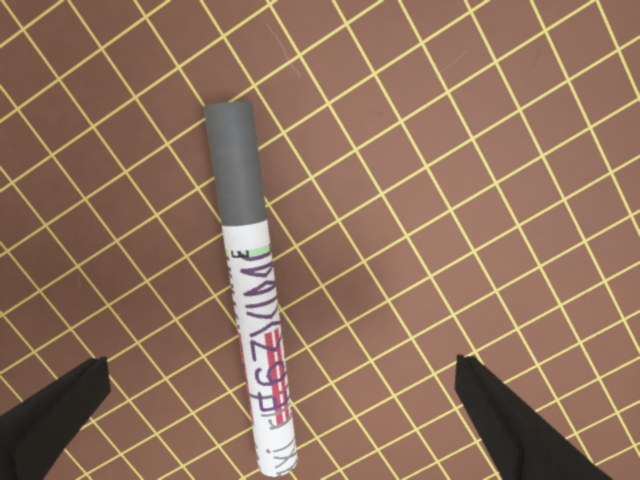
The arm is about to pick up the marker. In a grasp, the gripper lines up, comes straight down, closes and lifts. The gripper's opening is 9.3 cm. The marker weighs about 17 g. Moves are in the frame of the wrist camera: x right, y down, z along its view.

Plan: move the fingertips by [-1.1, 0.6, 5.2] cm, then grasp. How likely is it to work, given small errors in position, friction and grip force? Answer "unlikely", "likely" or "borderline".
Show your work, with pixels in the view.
Open fingertips: [144, 347] and [385, 345]
Their height above the table: 0.6 cm
Way in: clear.
The fingers overlap it by 1.1 cm from their tips.
Width at the pads: 1.6 cm
Once gripped, the pads press on it about 5° from head-on.
Weight: about 17 g
Center of mass: [255, 299], 2.0 cm horizontally from the middle of where it's gripped
The pads can hold that.
Answer: likely

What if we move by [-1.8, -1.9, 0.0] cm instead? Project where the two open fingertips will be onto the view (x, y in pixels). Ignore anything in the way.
[41, 302] and [387, 300]

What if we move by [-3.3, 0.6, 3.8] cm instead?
[66, 358] and [328, 356]

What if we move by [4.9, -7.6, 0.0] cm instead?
[293, 90] and [638, 88]
